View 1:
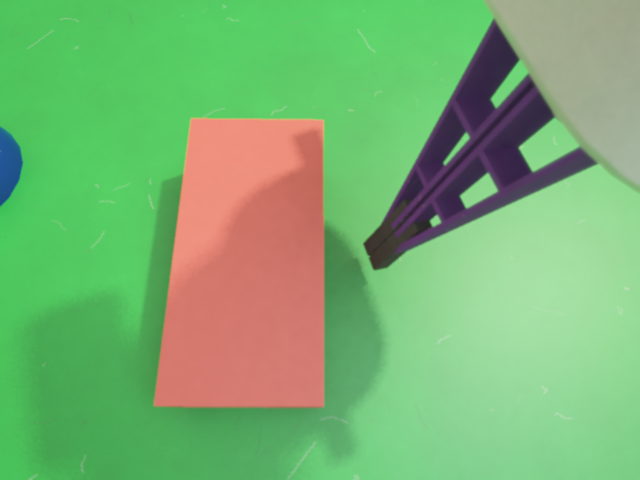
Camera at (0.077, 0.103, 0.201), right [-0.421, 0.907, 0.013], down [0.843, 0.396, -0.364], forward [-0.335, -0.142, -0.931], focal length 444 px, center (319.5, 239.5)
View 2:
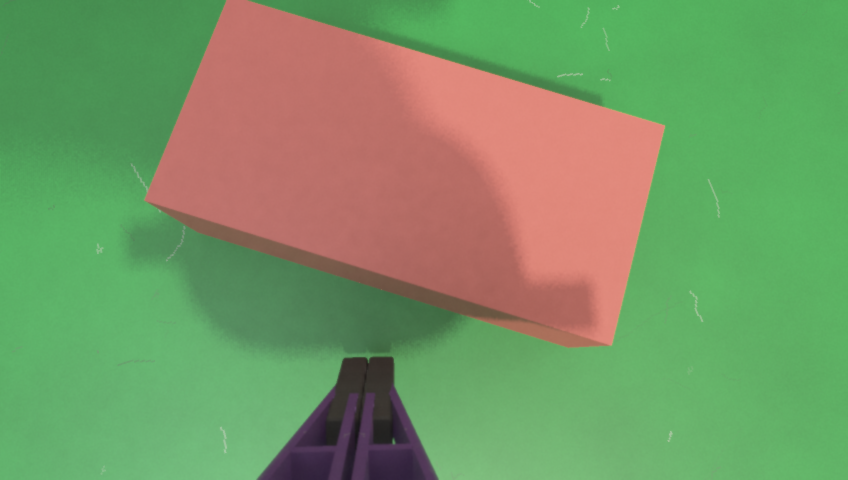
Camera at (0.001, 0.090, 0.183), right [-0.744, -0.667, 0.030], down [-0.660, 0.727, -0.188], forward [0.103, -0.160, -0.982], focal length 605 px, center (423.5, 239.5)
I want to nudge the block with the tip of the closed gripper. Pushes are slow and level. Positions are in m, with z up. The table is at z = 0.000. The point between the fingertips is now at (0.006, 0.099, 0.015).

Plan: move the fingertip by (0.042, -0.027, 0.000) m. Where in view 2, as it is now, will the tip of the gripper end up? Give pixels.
(326, 198)

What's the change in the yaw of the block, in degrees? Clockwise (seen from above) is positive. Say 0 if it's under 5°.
21

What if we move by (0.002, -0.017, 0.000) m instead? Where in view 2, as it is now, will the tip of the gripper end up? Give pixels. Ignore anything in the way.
(405, 320)

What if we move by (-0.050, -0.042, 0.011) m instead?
(621, 378)

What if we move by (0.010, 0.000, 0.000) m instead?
(342, 346)

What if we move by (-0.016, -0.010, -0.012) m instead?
(435, 381)
